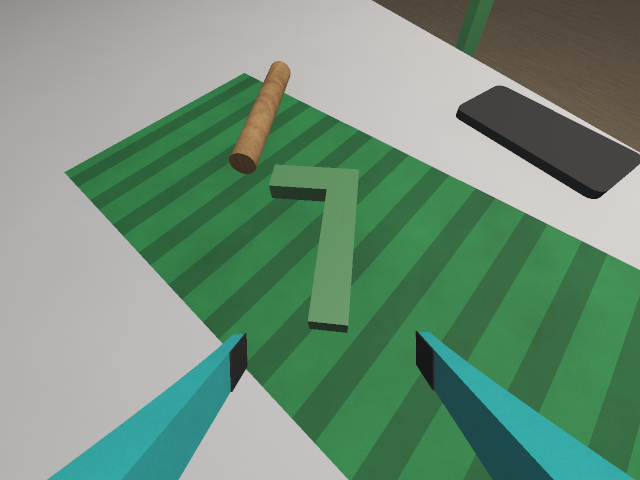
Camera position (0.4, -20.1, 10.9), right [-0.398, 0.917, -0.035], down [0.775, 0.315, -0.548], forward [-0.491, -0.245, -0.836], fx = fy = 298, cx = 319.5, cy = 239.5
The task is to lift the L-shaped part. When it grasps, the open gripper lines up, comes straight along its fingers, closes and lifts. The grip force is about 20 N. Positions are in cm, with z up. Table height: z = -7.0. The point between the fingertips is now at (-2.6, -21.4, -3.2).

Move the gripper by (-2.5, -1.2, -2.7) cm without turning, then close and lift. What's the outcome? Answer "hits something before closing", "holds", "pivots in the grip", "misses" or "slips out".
holds
